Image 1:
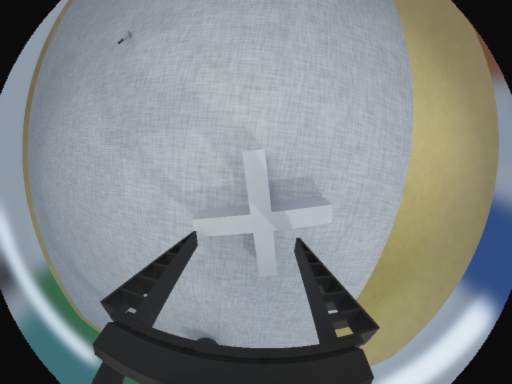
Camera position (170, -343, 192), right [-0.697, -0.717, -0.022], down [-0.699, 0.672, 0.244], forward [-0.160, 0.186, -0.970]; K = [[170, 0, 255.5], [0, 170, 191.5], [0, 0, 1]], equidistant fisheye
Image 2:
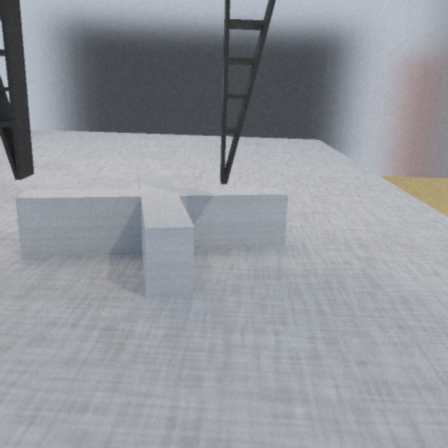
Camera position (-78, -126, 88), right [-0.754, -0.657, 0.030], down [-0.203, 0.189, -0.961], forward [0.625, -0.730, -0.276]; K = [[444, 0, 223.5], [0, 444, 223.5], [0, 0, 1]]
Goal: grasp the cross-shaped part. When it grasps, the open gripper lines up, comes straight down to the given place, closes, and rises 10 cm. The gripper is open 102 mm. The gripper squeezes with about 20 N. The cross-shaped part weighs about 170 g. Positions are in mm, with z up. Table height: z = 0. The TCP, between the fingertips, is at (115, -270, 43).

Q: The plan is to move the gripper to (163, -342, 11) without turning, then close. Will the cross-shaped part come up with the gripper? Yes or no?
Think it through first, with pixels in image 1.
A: Open fingertips: (216, 154) and (310, 159)
Their height above the table: 11 mm
Way in: clear.
The fingers overlap it by 22 mm from their tips.
Width at the pads: 21 mm
Once gripped, the pads press on it head-on.
Weight: about 170 g
Center of mass: (261, 216), 68 mm horizontally from the middle of where it's gripped
The pads can hold that.
Answer: Yes

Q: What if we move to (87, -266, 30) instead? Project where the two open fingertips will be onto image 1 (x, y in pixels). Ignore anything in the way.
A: (217, 251) and (305, 255)

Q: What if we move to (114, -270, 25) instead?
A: (203, 231) and (292, 236)

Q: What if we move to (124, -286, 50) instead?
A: (198, 226) and (304, 232)

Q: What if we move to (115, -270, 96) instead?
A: (177, 269) and (306, 278)

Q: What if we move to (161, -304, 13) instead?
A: (194, 180) and (286, 184)

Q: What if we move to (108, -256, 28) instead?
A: (199, 243) and (287, 248)

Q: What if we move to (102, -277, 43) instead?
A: (210, 243) and (308, 247)
